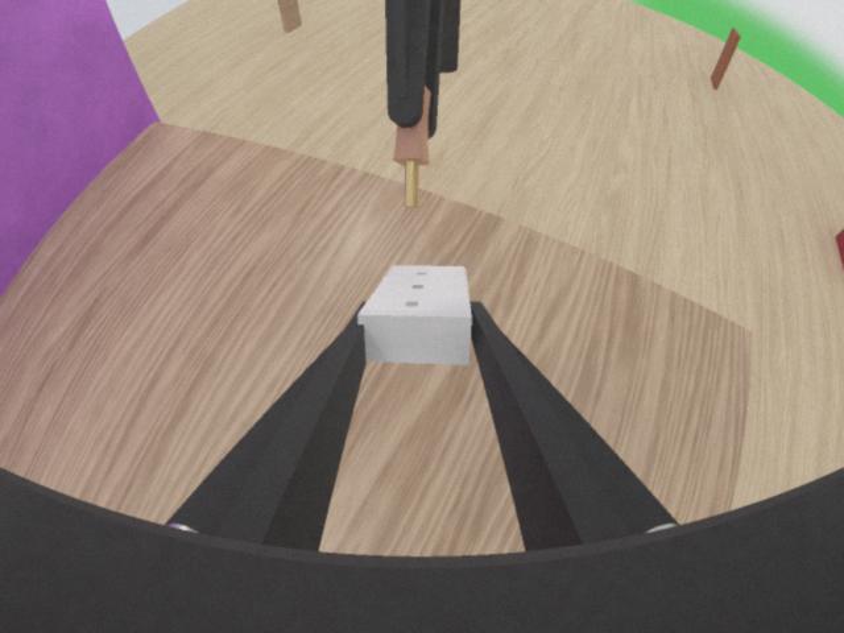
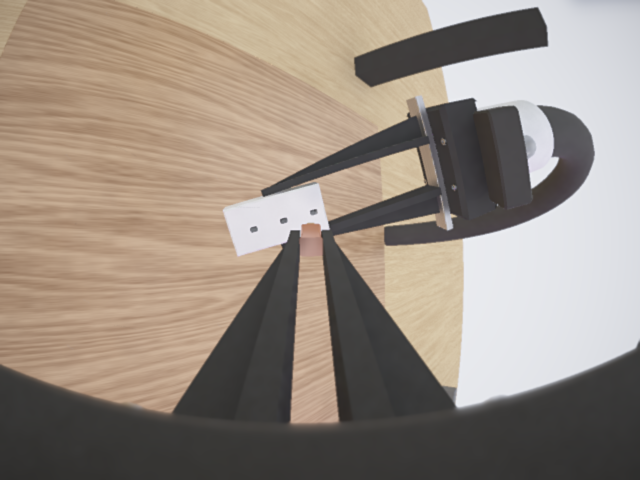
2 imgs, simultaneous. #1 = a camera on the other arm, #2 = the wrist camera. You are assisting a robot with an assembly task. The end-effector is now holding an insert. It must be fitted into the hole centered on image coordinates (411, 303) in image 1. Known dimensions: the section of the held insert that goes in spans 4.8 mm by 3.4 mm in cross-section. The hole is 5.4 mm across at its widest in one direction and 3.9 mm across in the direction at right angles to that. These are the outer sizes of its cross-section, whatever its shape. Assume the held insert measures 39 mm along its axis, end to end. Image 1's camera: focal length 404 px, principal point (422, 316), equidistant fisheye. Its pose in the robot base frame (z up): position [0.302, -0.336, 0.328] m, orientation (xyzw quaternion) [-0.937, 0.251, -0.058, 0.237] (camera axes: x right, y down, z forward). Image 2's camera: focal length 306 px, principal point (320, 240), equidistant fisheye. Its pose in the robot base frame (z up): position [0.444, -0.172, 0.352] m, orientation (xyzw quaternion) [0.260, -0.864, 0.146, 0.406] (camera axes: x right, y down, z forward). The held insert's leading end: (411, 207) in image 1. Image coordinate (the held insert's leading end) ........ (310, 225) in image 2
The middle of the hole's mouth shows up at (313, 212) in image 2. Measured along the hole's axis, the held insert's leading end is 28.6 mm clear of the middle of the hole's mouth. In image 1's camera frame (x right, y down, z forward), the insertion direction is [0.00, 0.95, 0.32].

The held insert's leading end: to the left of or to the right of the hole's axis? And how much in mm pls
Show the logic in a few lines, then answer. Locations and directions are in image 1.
Tip at (411, 207), hole at (411, 303)
Gap along the axis ≈ 28.6 mm
Pushed straight in, it lands at (412, 297)
Its miss has a component of 0.3 px right
Scale that way ≈ 3.21 px/mm
Offset = 0.3 / 3.21 = 0.1 mm
Answer: right, 0.1 mm

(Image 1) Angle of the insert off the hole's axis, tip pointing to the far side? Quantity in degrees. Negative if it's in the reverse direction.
-10

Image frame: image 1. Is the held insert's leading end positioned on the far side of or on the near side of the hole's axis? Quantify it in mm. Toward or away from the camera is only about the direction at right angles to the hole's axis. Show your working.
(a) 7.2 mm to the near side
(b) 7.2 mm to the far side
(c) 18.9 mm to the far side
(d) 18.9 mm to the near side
Image 1: tip at (411, 207), hole at (411, 303)
Image 2: tip at (310, 225), hole at (313, 212)
Let g be the gap along the axis, d the offset away from image 1's camera, and s the offset to the right in image 1
s ≈ 0.1 mm
In image 1 it looks 29.5 mm out along the axis: 0.96 g + 0.3 d = 29.5
In image 2 it looks 6.5 mm across the axis (down is positive): 0.91 d - 0.42 s = 6.5
Solving: g = 28.5 mm, d = 7.2 mm
Answer: b
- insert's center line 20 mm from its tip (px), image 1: (412, 144)
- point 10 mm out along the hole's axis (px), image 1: (411, 271)
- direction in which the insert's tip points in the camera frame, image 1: [-0.01, 0.99, 0.16]
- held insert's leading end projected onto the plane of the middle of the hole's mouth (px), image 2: (303, 216)
